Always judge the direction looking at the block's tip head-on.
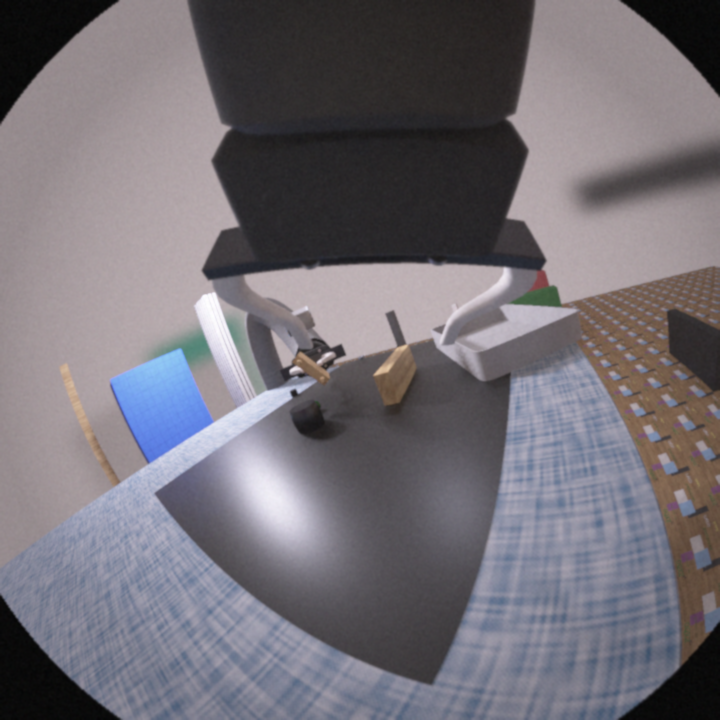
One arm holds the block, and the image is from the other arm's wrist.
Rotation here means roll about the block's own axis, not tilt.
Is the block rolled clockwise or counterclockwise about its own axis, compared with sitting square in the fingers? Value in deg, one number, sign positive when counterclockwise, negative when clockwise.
30
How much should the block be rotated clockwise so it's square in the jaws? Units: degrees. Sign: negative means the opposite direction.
30
